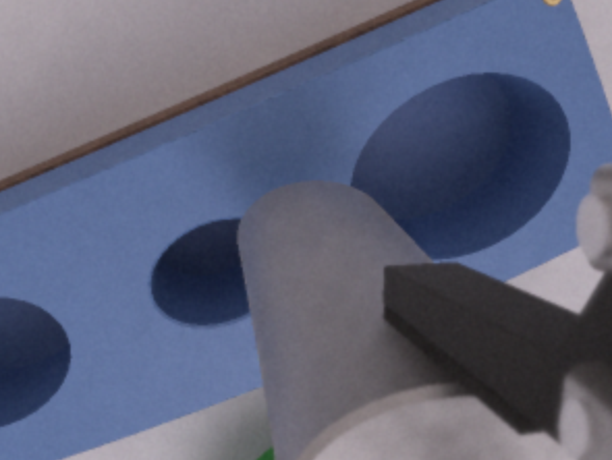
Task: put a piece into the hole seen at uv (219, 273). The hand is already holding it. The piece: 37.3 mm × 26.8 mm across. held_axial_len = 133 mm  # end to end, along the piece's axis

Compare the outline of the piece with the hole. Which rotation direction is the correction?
Counterclockwise
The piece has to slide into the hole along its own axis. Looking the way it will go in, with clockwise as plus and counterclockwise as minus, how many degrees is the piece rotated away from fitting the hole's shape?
+23°
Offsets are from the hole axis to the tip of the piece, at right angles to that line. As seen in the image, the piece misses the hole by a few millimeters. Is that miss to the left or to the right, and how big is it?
To the right, 21.5 mm
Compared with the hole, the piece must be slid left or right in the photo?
Left
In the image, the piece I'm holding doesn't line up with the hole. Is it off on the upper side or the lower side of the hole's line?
upper
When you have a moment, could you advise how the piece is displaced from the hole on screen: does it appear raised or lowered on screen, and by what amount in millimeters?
Raised, 17.2 mm
